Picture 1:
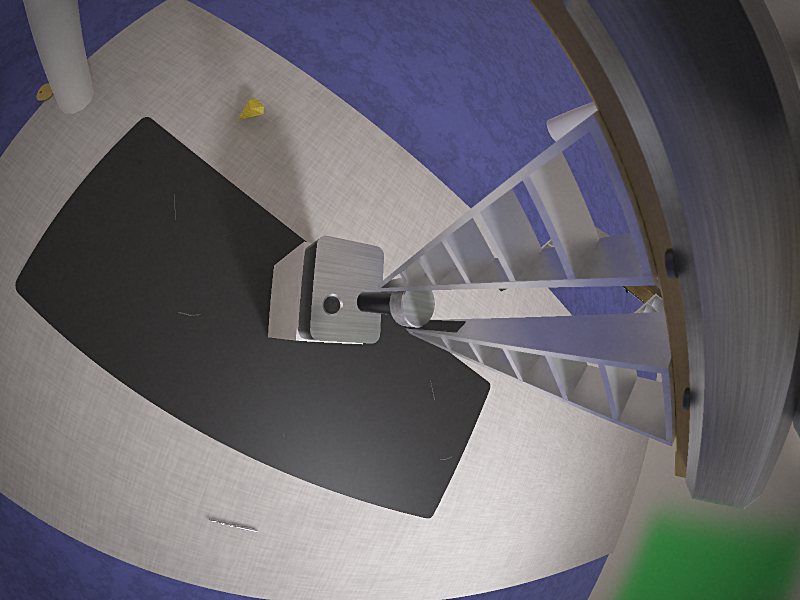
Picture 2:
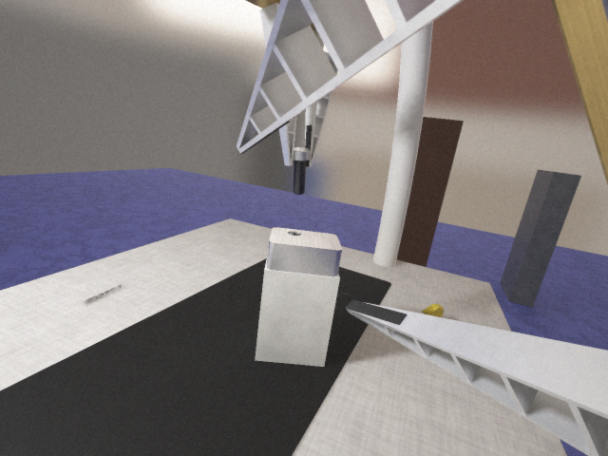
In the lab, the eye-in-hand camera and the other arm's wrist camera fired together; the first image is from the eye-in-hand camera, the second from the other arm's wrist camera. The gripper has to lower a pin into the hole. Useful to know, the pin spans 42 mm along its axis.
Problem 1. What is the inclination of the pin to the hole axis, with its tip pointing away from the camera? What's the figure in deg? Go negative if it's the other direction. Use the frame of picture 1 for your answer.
-6

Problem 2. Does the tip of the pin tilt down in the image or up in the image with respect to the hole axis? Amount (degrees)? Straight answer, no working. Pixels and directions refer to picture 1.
7° up
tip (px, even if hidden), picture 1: (364, 301)
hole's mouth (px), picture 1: (332, 304)
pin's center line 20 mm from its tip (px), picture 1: (387, 302)
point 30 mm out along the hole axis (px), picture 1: (353, 301)
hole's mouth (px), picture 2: (294, 233)
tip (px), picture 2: (298, 193)
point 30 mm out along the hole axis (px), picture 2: (298, 204)
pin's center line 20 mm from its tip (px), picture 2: (299, 173)
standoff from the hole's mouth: 41.7 mm
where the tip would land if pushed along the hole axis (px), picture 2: (293, 233)
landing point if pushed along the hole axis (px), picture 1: (334, 306)
